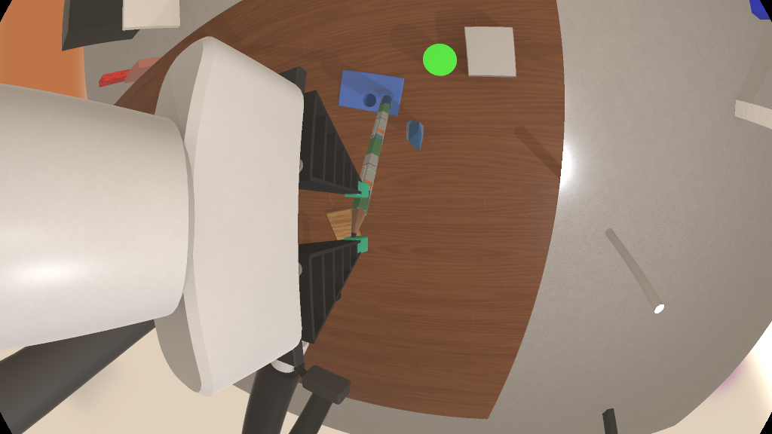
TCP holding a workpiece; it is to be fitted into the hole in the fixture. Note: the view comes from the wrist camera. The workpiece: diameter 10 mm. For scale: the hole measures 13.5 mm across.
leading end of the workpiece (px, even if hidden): [387, 99]
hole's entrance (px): [369, 100]
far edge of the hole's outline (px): [363, 101]
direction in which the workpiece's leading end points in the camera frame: [0.13, -0.82, 0.56]
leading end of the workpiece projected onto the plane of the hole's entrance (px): [389, 98]
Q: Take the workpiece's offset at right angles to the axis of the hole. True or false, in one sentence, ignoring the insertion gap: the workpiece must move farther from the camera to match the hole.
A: True, it must move farther from the camera.
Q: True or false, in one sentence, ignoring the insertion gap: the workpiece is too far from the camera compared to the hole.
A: False, it is not too far from the camera.
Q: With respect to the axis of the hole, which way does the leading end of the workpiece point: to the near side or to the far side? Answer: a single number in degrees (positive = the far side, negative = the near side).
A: 2.7
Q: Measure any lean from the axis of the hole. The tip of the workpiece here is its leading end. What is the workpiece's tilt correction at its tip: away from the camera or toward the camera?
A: The tip needs 2.7° toward the camera.
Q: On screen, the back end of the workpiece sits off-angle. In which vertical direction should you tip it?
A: Up
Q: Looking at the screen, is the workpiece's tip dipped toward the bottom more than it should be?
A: No
